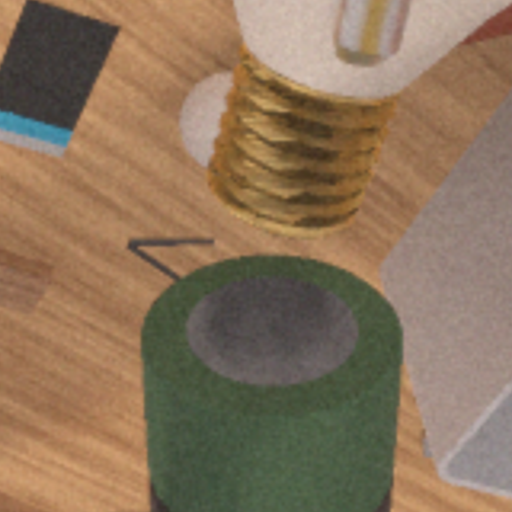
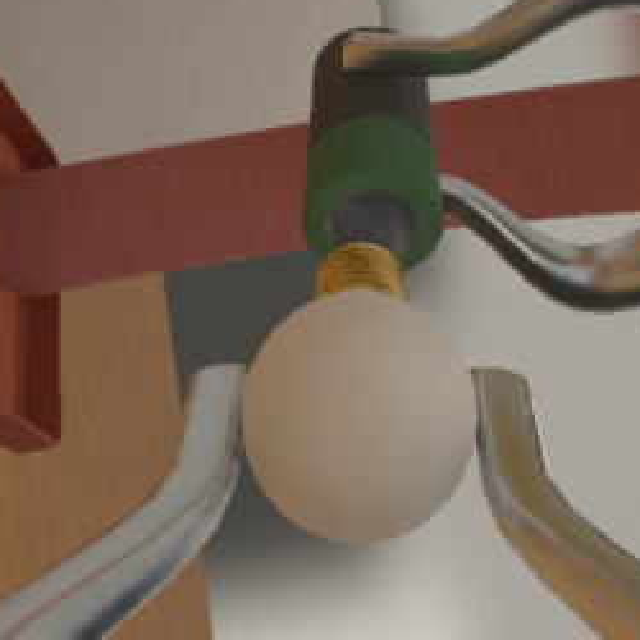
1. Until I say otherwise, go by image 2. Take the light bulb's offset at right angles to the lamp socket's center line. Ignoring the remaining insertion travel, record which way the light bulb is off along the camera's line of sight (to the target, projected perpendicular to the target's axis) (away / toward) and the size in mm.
Toward, 1 mm
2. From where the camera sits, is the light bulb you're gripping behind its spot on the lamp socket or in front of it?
In front
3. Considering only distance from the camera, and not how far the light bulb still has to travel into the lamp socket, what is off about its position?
It is too close to the camera
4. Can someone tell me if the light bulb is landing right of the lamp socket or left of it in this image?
It's landing left of it.
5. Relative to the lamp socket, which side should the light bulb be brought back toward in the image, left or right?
Right
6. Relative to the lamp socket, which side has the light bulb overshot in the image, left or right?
Left
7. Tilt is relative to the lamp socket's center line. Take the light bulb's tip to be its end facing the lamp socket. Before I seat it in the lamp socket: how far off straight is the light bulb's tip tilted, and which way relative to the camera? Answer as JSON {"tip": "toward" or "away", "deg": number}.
{"tip": "away", "deg": 15}
